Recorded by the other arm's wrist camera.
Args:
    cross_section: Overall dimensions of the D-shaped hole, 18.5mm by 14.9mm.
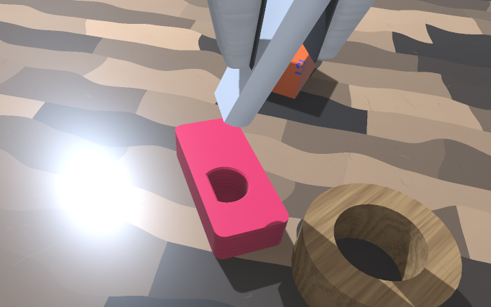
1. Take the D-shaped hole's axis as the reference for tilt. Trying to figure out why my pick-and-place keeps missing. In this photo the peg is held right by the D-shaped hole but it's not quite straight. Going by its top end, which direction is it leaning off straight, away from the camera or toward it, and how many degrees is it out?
Toward the camera, 3°
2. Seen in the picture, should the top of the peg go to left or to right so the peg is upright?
left
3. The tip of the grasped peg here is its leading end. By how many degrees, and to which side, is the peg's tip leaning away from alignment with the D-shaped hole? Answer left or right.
21 degrees, left
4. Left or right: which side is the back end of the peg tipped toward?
Right
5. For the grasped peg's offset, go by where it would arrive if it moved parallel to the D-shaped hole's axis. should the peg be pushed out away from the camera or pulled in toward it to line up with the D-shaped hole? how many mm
pulled in toward the camera, 4.2 mm
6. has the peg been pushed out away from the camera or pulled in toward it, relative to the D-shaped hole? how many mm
pushed out away from the camera, 4.2 mm
